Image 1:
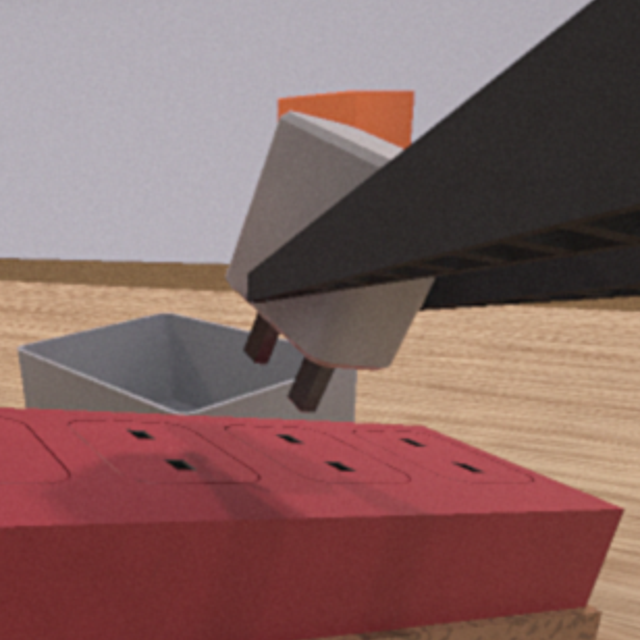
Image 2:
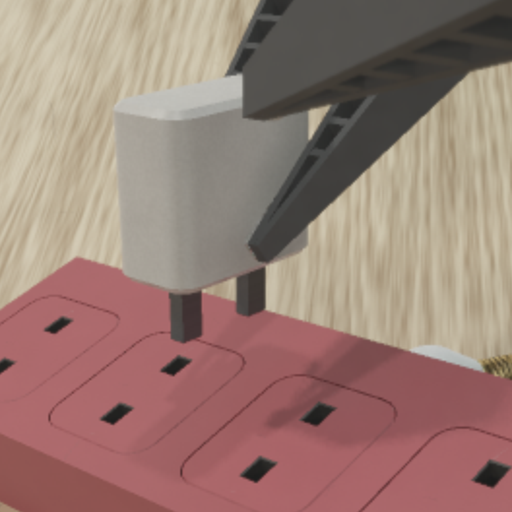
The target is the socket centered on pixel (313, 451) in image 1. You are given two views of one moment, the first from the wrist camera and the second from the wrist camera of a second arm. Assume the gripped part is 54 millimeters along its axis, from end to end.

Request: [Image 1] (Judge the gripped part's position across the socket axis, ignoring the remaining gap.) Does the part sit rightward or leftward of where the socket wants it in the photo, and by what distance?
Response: Leftward, 12.9 mm
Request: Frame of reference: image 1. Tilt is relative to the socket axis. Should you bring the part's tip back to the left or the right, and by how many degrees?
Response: The right, 10°
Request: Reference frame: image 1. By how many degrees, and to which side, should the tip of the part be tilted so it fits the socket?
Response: 10° to the right
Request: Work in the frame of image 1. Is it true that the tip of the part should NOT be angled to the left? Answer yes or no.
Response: yes
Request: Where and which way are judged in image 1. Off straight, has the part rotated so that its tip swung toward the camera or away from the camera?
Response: Away from the camera
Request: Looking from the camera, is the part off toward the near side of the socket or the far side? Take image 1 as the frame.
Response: Near side
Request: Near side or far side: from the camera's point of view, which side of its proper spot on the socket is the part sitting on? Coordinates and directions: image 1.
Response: Near side
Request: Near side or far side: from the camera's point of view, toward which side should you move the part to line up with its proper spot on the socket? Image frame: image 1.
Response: Far side
